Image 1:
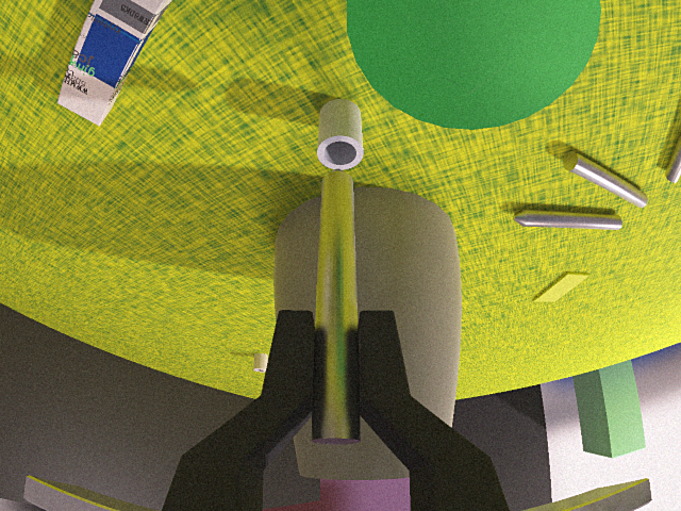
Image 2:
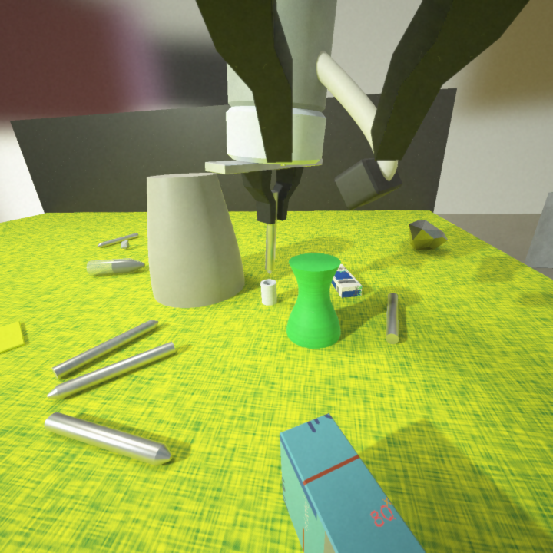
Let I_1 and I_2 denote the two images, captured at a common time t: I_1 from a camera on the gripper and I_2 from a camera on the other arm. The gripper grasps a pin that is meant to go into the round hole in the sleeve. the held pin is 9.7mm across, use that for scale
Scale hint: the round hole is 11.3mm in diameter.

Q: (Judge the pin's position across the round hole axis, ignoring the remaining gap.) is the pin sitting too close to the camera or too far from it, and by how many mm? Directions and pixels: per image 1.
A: too close to the camera, 1.4 mm
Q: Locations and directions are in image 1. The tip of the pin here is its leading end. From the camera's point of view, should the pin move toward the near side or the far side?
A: Toward the far side.
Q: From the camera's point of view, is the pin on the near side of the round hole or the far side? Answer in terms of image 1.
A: The near side.
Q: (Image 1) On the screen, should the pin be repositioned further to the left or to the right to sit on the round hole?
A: It should be repositioned further to the right.
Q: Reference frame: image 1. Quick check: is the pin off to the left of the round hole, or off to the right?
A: It's off to the left.
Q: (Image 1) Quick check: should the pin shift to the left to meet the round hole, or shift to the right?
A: It should shift to the right.
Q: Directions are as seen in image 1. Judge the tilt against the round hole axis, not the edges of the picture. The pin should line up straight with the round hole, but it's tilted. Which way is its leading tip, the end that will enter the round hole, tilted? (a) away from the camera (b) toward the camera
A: a
